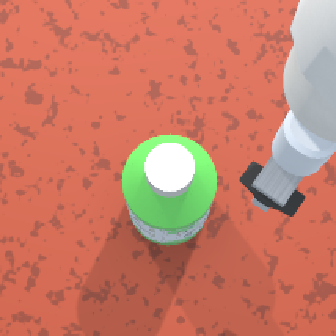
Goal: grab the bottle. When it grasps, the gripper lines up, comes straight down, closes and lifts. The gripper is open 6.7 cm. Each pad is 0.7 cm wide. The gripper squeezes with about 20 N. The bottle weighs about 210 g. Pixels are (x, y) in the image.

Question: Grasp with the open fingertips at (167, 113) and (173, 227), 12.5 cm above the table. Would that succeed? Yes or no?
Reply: Yes
